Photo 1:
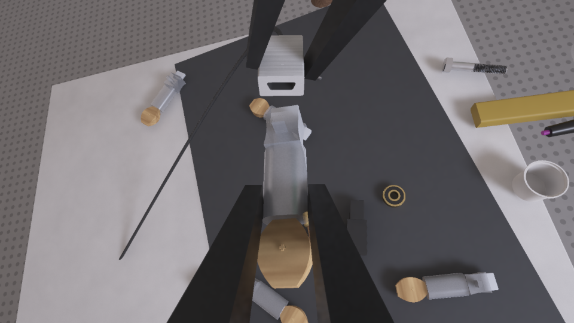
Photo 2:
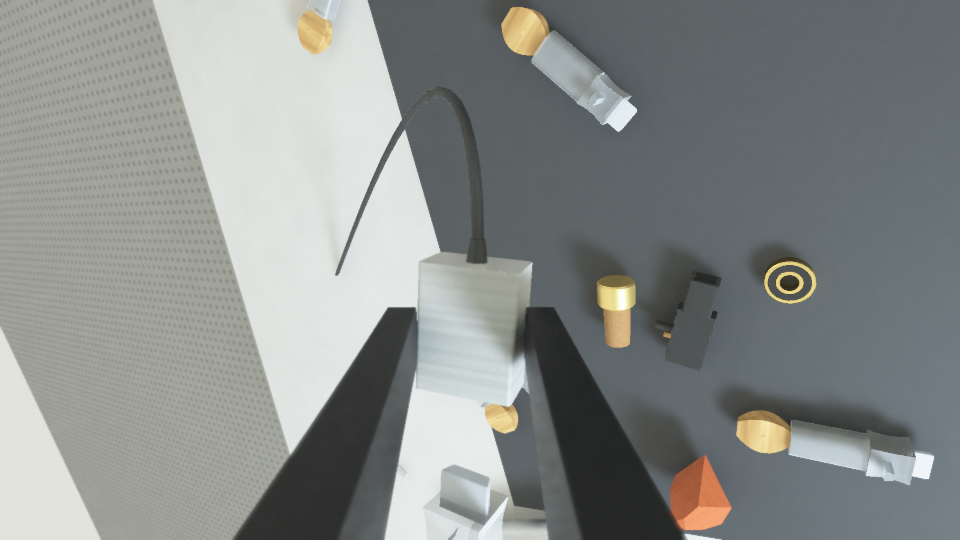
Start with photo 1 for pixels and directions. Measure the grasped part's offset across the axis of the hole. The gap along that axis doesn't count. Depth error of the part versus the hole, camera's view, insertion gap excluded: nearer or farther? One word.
nearer
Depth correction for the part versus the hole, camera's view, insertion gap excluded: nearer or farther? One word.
farther
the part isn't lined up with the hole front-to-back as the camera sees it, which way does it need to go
back, away from the camera
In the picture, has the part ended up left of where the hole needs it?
No
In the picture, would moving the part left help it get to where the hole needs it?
Yes
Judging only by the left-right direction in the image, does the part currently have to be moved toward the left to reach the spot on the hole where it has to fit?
Yes
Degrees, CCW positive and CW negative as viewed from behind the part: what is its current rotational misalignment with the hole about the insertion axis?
11°
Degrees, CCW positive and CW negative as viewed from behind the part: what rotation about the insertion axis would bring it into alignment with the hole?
-11°
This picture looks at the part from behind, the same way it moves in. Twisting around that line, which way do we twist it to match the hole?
Clockwise.
